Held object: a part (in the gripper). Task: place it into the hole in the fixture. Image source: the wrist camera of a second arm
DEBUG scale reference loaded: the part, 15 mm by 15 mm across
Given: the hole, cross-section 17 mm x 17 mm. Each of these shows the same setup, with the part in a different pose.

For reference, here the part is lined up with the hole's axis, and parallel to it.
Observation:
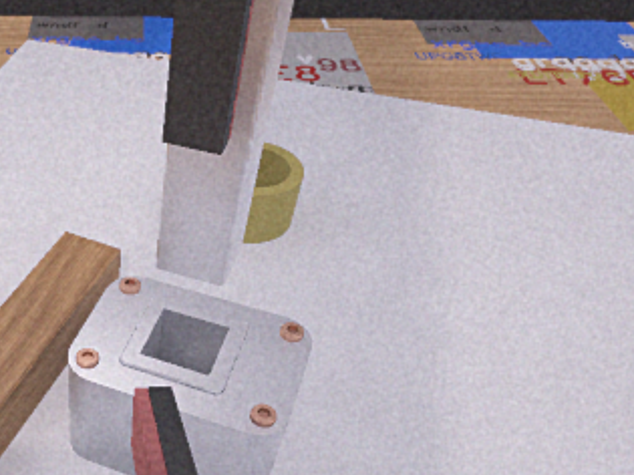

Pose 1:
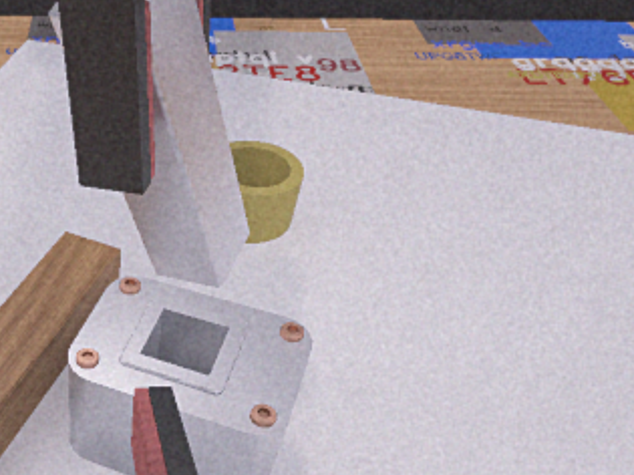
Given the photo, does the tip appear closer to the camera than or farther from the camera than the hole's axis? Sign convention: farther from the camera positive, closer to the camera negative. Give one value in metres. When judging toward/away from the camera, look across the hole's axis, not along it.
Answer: -0.0051

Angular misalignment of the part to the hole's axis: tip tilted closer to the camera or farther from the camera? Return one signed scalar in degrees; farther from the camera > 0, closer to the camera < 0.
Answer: +13
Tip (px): [201, 252]

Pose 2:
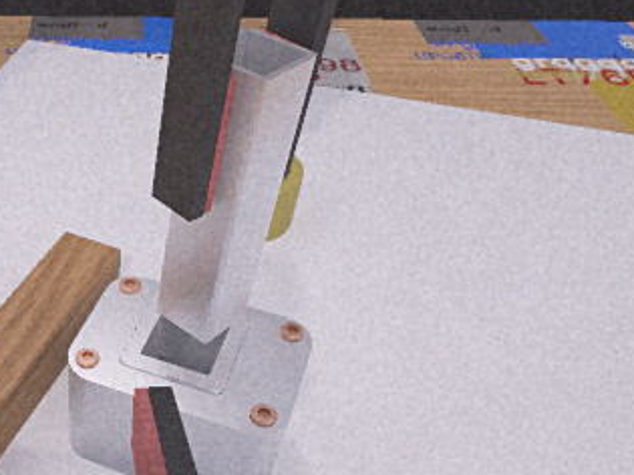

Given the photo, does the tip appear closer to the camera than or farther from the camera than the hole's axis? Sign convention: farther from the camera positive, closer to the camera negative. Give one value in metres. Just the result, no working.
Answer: -0.0005

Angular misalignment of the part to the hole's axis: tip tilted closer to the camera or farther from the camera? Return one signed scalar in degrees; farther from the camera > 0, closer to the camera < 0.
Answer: -1
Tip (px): [200, 311]

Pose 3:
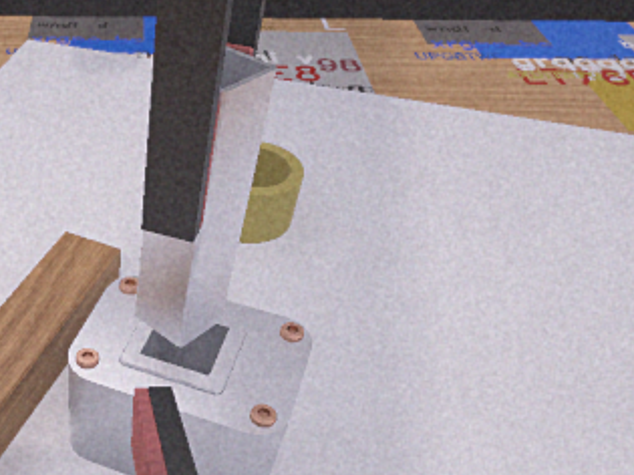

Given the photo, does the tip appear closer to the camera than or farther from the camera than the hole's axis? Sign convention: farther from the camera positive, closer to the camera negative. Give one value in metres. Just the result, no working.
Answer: +0.0007

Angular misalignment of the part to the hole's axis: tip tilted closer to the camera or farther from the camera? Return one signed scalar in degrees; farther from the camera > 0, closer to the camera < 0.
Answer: -2
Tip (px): [178, 316]

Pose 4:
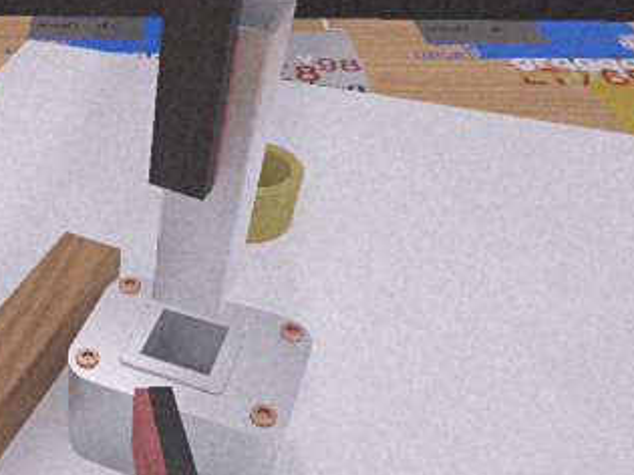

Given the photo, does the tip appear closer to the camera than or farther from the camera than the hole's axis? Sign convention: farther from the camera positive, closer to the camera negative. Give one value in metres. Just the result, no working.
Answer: -0.0027

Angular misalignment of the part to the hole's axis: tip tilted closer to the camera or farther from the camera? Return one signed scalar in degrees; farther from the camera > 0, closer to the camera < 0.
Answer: +1
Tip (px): [195, 287]

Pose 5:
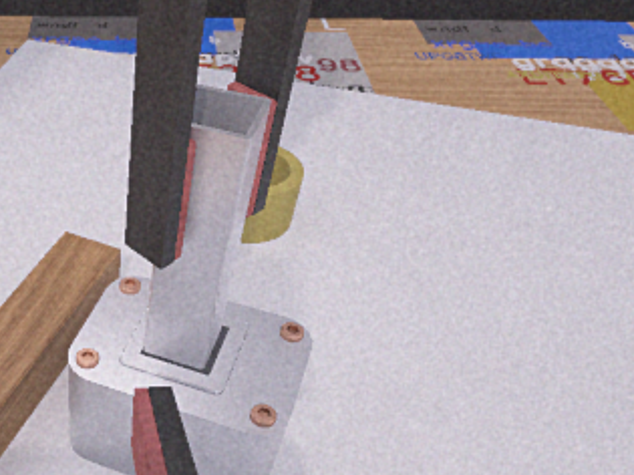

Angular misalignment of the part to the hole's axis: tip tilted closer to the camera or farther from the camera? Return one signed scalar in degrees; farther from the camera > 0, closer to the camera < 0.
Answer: 0
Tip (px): [182, 339]

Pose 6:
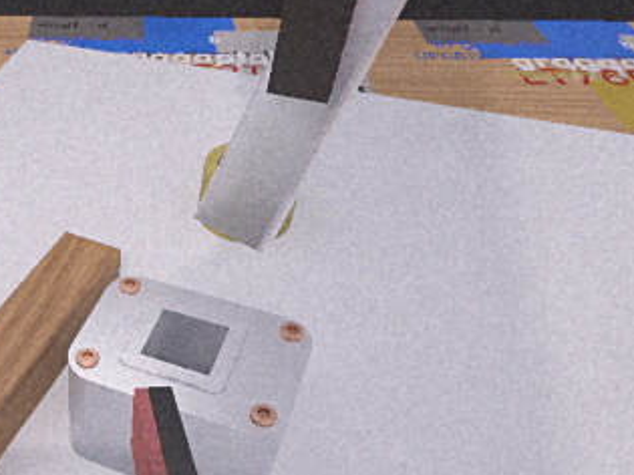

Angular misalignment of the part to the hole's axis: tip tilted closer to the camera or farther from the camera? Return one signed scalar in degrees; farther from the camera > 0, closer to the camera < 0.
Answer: -22
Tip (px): [234, 228]
